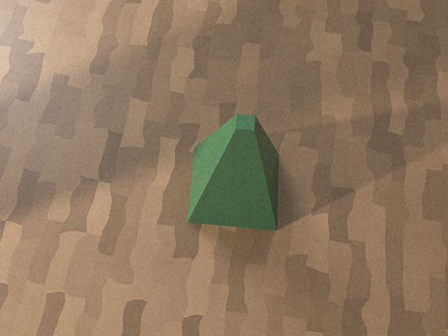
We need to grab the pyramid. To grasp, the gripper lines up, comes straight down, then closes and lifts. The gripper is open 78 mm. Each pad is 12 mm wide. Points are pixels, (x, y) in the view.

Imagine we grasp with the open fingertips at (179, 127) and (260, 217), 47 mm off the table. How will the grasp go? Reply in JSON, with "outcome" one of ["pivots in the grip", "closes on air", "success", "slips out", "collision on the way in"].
{"outcome": "slips out"}
